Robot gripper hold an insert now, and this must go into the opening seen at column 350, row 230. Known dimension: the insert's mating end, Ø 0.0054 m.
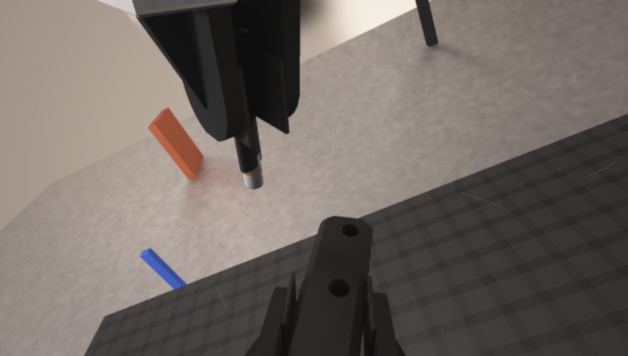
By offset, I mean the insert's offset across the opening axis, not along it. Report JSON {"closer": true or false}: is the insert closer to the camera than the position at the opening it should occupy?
{"closer": true}
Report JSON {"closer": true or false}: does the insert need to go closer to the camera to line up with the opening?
{"closer": false}
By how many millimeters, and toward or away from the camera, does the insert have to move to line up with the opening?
1.1 mm away from the camera.
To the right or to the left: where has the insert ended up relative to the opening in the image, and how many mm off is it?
To the left, 29.3 mm
